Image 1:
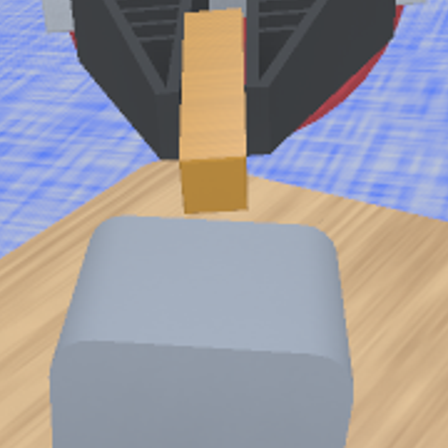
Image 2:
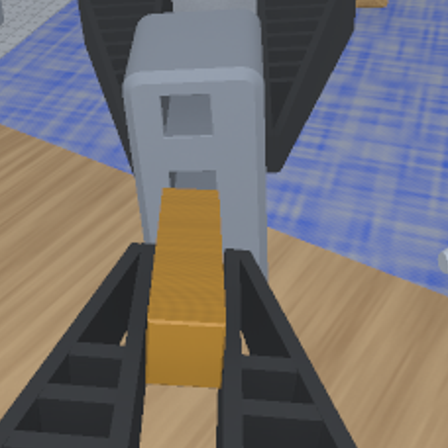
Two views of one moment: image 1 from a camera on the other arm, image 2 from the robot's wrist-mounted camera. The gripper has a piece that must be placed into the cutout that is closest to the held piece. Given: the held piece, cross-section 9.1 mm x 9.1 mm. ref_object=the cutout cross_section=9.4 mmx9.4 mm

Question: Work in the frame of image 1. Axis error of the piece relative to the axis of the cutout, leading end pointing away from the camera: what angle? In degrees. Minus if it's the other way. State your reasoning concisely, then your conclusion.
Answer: Leading end at (214, 187)
30 mm back along its center line: (214, 67)
If it were straight, that would be at (221, 112)
The difference has a component of 47.0 px nearer to the camera
At about 6.38 px/mm, that's 47.0 / 6.38 = 7.4 mm
Its tail end leans asin(7.4 / 30) = 14° that way, so its leading end points further from the camera
So: 14
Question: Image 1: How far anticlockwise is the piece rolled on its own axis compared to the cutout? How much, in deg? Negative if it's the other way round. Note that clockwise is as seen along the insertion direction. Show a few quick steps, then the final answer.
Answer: Across its leading end, its midline runs from (181, 189) to (247, 185)
Matched to the cutout, that would run from (181, 186) to (247, 188)
So it's rolled about 6° clockwise
So: -6
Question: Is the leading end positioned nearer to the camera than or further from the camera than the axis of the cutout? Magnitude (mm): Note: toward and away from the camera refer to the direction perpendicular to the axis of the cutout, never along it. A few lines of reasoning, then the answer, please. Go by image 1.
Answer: Image 1: leading end at (214, 187), cutout at (221, 290)
Image 2: leading end at (189, 213), cutout at (186, 116)
Let g be the gap along the axis, d the offset away from image 1's camera, and s the offset to the right in image 1
s ≈ -2.0 mm
In image 1 it looks 13.9 mm out along the axis: 0.48 g - 0.88 d - 0.02 s = 13.9
In image 2 it looks 15.7 mm out along the axis: 0.54 g + 0.83 d + 0.14 s = 15.7
Solving: g = 29.3 mm, d = 0.2 mm
So: 0.2 mm further
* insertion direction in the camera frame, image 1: [-0.11, 0.61, -0.78]
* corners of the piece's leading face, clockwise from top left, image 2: (162, 186), (219, 189), (215, 239), (160, 237)
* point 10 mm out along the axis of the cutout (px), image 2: (183, 145)
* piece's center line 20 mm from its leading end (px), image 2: (187, 274)
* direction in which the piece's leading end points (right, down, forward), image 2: [0.07, -0.37, 0.93]
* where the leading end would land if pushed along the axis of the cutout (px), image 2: (196, 117)
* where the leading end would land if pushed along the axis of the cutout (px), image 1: (204, 291)
